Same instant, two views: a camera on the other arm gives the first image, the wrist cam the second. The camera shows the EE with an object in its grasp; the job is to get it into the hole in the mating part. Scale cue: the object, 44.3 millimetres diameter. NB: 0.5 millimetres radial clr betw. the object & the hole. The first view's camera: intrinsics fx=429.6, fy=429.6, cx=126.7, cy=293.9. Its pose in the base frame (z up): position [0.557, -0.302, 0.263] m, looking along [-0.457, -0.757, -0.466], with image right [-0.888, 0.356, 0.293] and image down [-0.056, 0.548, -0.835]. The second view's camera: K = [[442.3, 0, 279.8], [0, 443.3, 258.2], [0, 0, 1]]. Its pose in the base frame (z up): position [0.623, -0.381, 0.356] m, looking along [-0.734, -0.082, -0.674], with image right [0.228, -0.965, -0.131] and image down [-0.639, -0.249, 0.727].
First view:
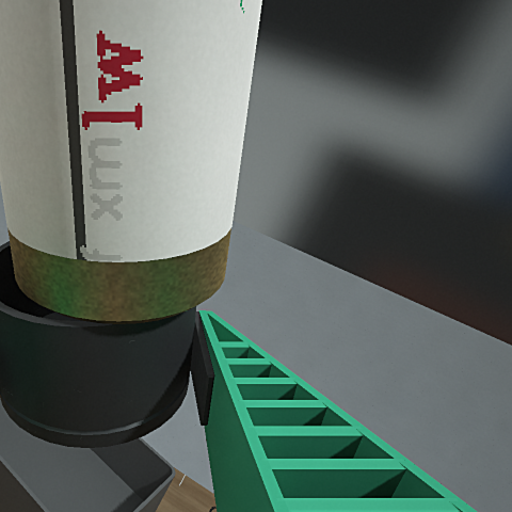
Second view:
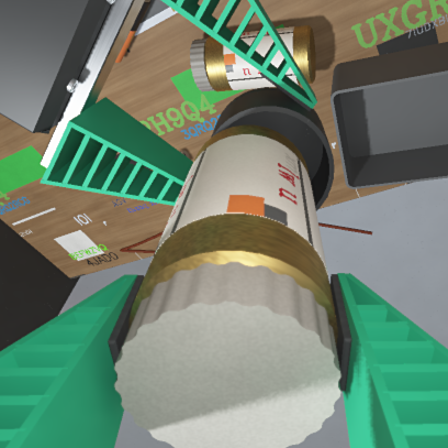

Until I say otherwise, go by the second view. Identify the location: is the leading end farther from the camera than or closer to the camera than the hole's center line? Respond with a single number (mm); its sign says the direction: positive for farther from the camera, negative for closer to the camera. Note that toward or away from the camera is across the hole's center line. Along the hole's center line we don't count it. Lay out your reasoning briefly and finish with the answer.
The second view: leading end at x=250, y=182, hole at x=269, y=173
The first view: leading end at x=120, y=270, hole at x=89, y=263
Let g be the gap along the axis, d the offset away from the second view's camera, and s the offset to the right in the second view
s ≈ -6.8 mm
In the second view it looks 3.5 mm out along the axis: 0.36 g + 0.93 d + 0.05 s = 3.5
In the first view it looks -1.8 mm out along the axis: 0.89 g + 0.19 d + 0.41 s = -1.8
Solving: g = 0.2 mm, d = 4.0 mm
Answer: 4.0
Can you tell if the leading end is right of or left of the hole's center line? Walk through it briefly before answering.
Leading end at x=250, y=182, hole at x=269, y=173
Gap along the axis ≈ 0.2 mm
Pushed straight in, it lands at x=250, y=182
Its miss has a component of 18.0 px left
Scale that way ≈ 2.65 px/mm
Offset = 18.0 / 2.65 = 6.8 mm
Answer: left
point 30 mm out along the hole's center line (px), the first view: x=82, y=121
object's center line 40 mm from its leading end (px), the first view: x=118, y=61
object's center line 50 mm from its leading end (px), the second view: x=243, y=250
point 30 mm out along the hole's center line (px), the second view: x=268, y=208
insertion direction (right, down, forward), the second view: [-0.02, -0.53, 0.85]
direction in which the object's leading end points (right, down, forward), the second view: [-0.02, -0.53, 0.85]
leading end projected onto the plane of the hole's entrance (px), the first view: x=120, y=271
